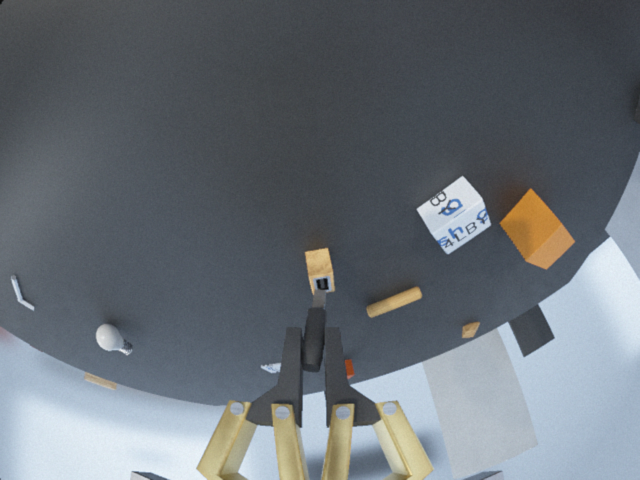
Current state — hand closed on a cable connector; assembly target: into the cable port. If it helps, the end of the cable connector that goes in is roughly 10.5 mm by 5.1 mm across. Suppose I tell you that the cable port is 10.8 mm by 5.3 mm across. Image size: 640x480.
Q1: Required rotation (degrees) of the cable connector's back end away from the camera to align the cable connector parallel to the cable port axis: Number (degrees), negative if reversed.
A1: 4

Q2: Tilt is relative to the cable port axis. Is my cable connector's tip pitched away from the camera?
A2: Yes.

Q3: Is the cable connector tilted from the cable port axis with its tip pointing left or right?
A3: right

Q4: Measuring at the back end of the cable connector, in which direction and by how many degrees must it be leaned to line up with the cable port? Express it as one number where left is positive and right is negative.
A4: -14°

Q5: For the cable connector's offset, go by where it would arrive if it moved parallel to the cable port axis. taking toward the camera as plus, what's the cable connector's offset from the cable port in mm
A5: -5.1 mm

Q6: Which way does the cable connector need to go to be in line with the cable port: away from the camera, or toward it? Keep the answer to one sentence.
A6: It needs to go toward the camera.
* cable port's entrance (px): [322, 284]
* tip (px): [320, 295]
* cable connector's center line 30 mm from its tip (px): [312, 356]
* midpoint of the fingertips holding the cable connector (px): [313, 337]
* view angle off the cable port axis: 58°
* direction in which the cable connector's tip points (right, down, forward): [0.10, -0.71, 0.70]
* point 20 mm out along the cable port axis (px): [330, 324]
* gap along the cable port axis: 2.4 mm
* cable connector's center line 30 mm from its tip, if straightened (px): [331, 357]
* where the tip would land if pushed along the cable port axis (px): [319, 291]
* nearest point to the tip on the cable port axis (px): [323, 289]
